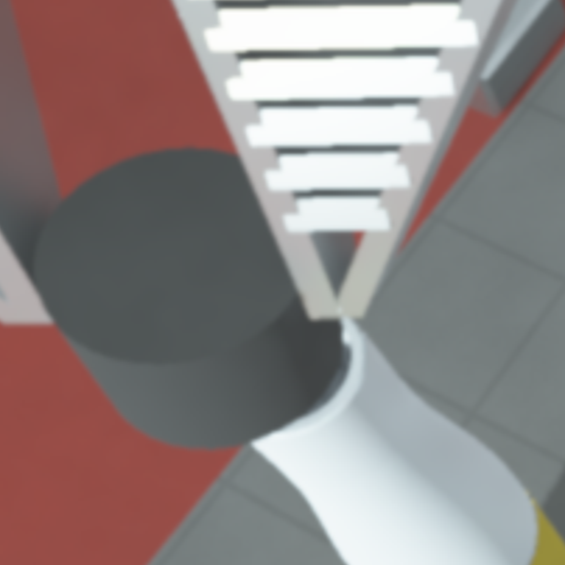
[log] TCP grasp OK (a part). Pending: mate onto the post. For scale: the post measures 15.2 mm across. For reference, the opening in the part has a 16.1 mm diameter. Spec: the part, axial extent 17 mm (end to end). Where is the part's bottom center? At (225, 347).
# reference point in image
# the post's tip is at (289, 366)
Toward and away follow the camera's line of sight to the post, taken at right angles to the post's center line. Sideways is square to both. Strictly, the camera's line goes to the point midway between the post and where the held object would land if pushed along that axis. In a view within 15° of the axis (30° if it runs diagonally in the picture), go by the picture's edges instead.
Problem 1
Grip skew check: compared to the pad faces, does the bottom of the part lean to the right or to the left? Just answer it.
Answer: Left
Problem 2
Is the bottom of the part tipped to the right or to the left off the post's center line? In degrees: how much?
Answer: Left, 9°
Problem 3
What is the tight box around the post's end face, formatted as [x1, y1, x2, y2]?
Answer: [211, 300, 365, 436]
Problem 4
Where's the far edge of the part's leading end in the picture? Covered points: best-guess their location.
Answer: (158, 274)
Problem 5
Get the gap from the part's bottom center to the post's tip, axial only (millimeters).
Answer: 8.9 mm
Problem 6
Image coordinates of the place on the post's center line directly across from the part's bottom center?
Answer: (250, 325)
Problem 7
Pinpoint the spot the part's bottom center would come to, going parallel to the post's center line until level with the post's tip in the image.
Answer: (266, 388)
